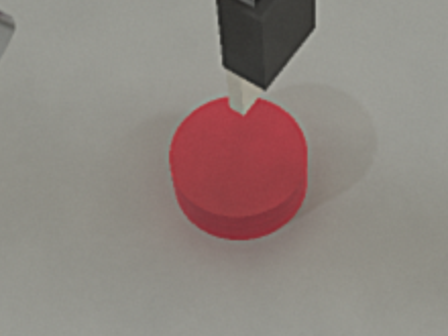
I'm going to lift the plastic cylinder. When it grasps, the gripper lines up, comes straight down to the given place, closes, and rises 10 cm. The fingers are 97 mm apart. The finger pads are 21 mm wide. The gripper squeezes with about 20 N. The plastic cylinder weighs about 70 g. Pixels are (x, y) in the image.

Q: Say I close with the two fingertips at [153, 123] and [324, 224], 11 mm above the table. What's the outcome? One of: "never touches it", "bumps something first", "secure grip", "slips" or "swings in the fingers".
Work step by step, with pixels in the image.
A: Way in: clear.
The fingers overlap it by 14 mm from their tips.
Width at the pads: 63 mm
Once gripped, the pads press on it head-on.
Weight: about 70 g
Center of mass: [239, 167], 2 mm horizontally from the middle of where it's gripped
The pads can hold that.
Answer: secure grip
